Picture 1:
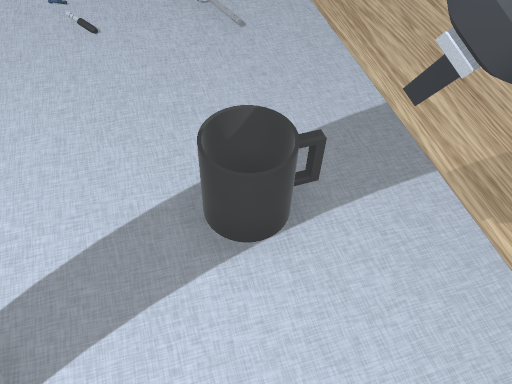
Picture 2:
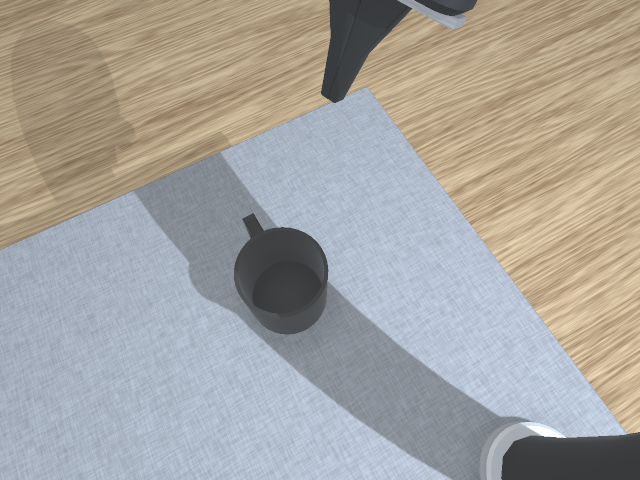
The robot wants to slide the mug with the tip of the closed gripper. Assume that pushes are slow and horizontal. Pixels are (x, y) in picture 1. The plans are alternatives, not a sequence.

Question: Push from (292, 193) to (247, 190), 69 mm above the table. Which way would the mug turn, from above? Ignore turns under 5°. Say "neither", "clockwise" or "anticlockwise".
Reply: clockwise

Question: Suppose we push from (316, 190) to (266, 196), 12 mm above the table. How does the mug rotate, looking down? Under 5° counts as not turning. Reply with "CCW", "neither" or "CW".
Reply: neither

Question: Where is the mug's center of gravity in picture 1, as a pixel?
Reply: (253, 178)

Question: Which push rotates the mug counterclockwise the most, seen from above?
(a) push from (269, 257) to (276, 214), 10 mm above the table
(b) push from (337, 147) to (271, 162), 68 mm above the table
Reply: (a)
